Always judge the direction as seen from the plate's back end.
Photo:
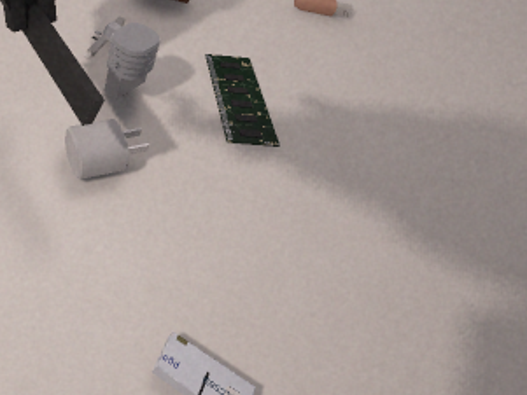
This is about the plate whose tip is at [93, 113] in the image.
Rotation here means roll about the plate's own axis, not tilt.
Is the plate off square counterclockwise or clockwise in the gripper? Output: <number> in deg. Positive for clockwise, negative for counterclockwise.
-11
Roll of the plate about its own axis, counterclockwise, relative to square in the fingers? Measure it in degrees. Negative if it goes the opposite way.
11
